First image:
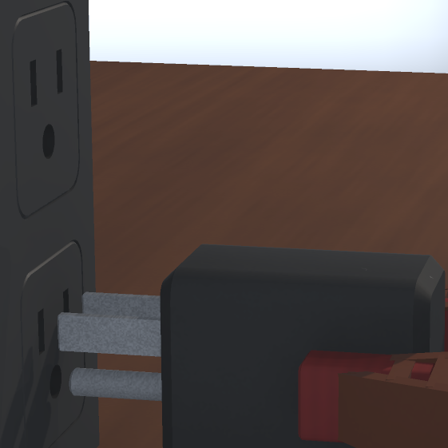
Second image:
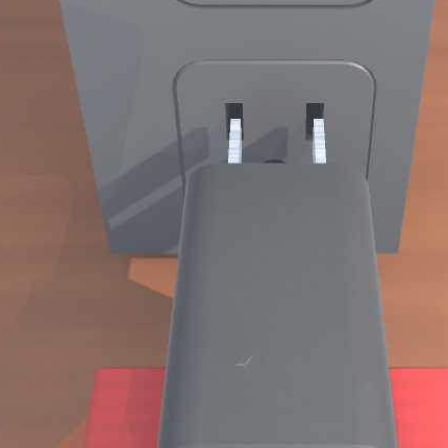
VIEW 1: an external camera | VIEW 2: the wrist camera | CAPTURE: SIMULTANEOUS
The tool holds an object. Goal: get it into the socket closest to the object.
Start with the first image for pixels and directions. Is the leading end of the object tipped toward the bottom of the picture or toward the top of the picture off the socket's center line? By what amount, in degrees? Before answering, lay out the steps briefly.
Leading end at (71, 349)
30 mm back along its center line: (240, 359)
If it were straight, that would be at (240, 359)
The difference has a component of 0.0 px toward the bottom of the picture
At about 5.91 px/mm, that's 0.0 / 5.91 = 0.0 mm
Its back end leans asin(0.0 / 30) = 0° that way
So: 0 degrees
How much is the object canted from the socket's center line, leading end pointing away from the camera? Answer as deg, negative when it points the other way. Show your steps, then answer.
Leading end at (71, 349)
30 mm back along its center line: (240, 359)
If it were straight, that would be at (240, 359)
The difference has a component of 0.0 px nearer to the camera
At about 1.34 px/mm, that's 0.0 / 1.34 = 0.0 mm
Its back end leans asin(0.0 / 30) = 0° that way
So: 0
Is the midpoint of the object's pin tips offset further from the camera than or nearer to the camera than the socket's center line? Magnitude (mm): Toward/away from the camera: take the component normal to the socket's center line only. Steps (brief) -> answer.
The first image: leading end at (71, 349), socket at (54, 349)
The second image: leading end at (277, 157), socket at (274, 146)
Let g be the gap along the axis, d the offset away from the first image's camera, and s the offset downward in the first image
s ≈ -0.2 mm
In the first image it looks 2.9 mm out along the axis: 0.95 g + 0.33 d = 2.9
In the second image it looks 0.4 mm across the axis (right is positive): 0.95 d - 0.32 s = 0.4
Solving: g = 2.9 mm, d = 0.4 mm
So: Further, 0.4 mm
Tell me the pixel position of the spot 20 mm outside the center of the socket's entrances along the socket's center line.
(166, 356)
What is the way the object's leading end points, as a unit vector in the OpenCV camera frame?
[-0.99, -0.04, 0.16]
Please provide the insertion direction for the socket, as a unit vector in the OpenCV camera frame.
[-0.99, -0.04, 0.16]
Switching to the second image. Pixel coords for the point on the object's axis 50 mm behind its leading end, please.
(277, 436)
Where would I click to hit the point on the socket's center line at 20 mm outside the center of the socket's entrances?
(274, 235)
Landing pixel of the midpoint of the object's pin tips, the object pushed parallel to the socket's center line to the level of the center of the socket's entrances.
(277, 145)
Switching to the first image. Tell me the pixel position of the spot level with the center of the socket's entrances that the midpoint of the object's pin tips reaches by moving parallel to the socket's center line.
(55, 348)
